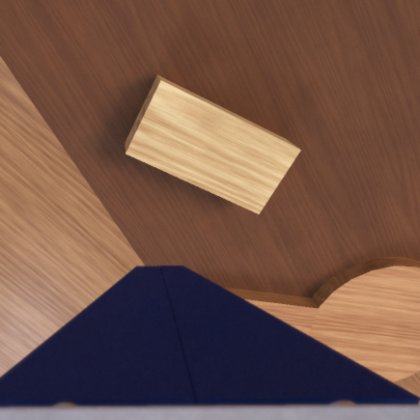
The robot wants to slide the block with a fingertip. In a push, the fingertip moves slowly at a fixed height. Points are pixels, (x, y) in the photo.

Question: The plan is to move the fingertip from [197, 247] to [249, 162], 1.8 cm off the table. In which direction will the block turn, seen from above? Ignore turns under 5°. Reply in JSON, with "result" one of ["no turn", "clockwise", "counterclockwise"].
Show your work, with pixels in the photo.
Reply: In the photo, it goes mostly up.
The center of mass is at [209, 146].
The push's line passes right of the center of mass.
Pushing up, right of the center of mass, turns it counterclockwise.
Answer: {"result": "counterclockwise"}
